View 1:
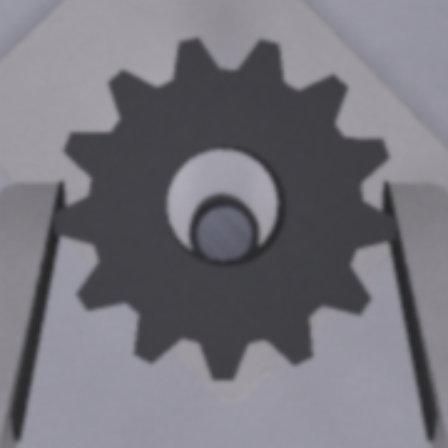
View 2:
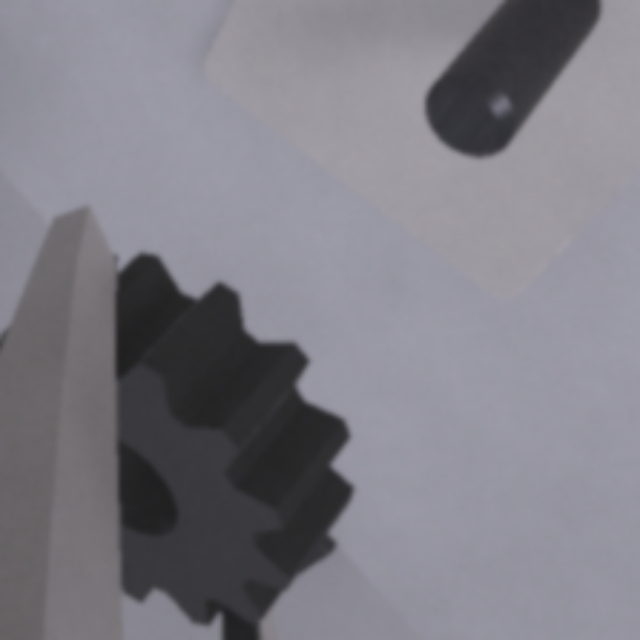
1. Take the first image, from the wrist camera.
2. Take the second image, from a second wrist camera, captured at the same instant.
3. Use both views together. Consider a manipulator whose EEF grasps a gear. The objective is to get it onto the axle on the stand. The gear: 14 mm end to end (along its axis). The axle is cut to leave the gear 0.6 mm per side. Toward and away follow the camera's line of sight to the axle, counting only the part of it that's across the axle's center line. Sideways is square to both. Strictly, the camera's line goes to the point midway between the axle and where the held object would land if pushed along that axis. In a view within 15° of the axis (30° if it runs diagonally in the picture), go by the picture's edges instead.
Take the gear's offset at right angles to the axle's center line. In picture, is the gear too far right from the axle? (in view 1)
No

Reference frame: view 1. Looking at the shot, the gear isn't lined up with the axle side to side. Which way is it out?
Left

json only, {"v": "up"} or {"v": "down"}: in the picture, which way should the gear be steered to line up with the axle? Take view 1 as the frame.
{"v": "down"}

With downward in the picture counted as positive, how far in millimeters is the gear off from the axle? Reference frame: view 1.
-7.9 mm
